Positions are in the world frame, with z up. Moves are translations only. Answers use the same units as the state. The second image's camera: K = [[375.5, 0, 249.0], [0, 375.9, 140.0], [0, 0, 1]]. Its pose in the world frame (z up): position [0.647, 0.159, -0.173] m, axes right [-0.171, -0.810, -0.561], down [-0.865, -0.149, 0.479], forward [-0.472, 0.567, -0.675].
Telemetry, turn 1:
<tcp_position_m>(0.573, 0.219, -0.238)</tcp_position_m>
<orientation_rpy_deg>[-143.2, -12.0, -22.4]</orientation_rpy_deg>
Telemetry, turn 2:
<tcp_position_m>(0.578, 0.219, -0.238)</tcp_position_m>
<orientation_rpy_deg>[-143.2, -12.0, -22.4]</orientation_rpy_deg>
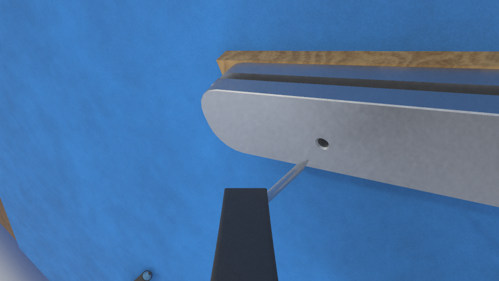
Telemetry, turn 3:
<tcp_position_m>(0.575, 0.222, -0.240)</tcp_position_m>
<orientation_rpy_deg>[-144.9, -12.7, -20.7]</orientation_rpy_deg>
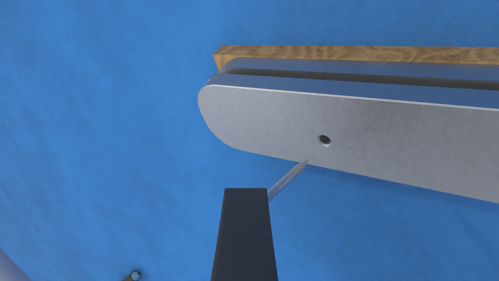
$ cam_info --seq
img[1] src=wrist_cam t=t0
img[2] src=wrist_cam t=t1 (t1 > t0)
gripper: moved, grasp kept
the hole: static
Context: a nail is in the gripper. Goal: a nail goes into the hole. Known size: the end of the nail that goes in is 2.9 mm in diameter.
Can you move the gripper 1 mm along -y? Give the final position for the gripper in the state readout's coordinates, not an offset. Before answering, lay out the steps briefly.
Now at (0.575, 0.222, -0.240)
Move by (0.000, -0.001, 0.000)
x: 0.575 + 0.000 = 0.575
y: 0.222 - 0.001 = 0.221
z: -0.240 + 0.000 = -0.240
Answer: (0.575, 0.221, -0.240)

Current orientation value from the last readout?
[-144.9, -12.7, -20.7]

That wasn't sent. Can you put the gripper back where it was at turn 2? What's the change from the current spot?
(0.003, -0.003, 0.002)
